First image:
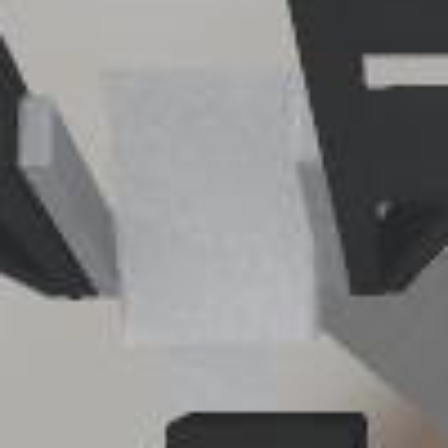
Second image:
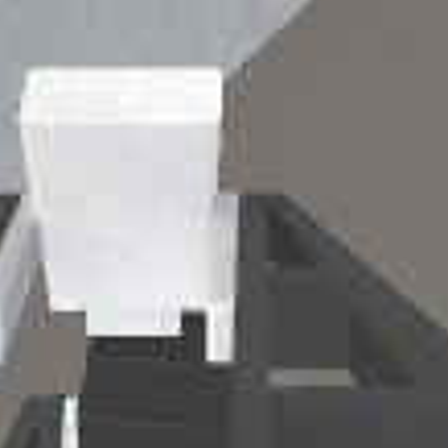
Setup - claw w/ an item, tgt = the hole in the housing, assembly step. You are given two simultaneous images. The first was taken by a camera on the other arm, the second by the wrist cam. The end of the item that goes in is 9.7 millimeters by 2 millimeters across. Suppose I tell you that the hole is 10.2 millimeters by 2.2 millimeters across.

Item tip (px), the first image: (226, 409)
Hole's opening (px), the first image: (267, 417)
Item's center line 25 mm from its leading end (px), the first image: (217, 119)
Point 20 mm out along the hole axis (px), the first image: (261, 186)
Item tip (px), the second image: (134, 329)
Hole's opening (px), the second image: (169, 335)
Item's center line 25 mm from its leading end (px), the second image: (124, 130)
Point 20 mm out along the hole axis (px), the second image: (163, 180)
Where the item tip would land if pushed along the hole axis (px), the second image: (135, 335)
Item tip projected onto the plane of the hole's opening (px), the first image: (226, 417)

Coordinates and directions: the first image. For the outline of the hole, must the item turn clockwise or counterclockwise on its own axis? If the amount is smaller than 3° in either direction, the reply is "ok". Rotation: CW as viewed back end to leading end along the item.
Clockwise

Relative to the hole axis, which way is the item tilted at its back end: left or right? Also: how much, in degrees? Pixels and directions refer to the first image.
Left, 0.1°

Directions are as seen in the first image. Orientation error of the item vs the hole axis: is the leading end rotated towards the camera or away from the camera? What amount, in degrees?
Towards, 0.2°

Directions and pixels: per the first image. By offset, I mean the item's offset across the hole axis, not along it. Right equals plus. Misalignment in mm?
-3.6 mm

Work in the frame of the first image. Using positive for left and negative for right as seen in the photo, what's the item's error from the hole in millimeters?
+3.6 mm
